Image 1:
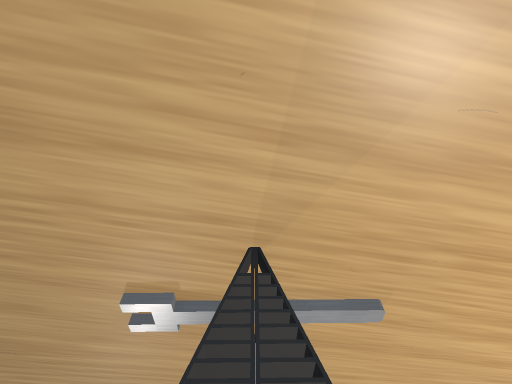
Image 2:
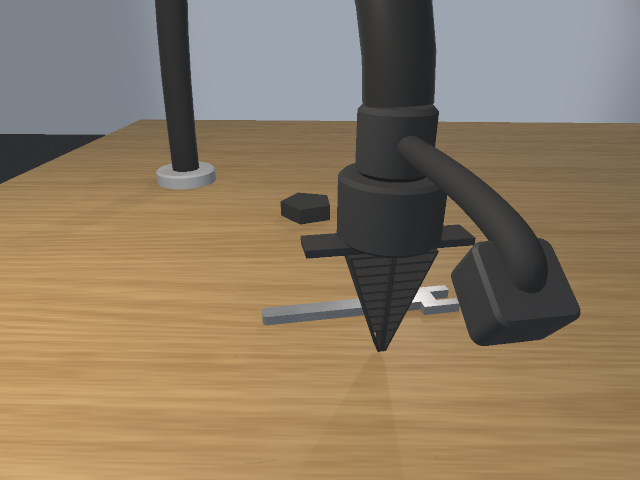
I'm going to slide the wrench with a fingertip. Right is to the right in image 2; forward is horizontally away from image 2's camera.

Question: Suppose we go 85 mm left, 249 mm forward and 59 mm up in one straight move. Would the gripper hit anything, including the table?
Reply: No.
